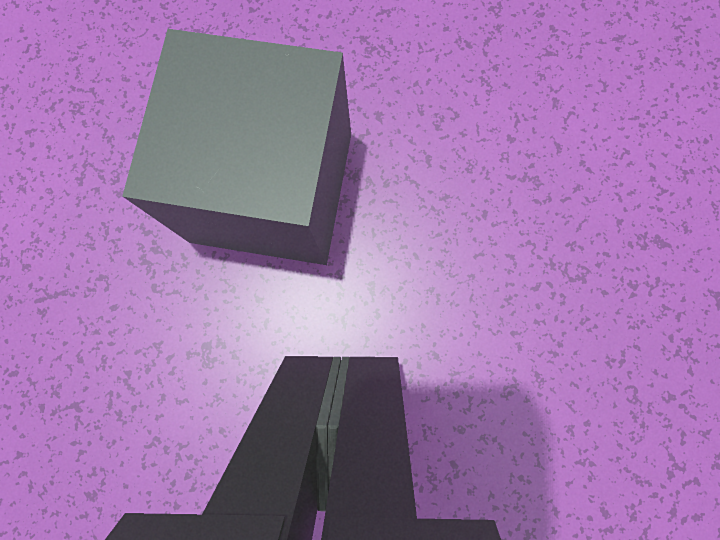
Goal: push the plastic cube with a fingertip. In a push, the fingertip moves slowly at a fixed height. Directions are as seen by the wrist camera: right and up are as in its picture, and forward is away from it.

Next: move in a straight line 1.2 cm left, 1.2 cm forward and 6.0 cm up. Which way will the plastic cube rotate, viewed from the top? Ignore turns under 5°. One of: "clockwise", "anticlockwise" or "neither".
anticlockwise
